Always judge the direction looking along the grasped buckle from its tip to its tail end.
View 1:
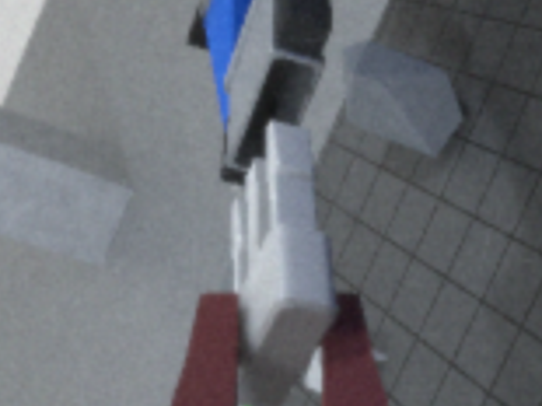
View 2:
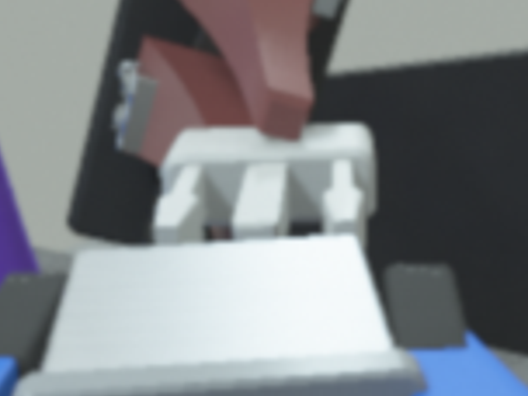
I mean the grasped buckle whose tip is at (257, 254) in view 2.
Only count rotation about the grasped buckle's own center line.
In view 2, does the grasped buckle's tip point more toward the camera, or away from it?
toward
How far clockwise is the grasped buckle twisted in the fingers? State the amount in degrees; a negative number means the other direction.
-19
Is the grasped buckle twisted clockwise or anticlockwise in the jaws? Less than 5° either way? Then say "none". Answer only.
anticlockwise
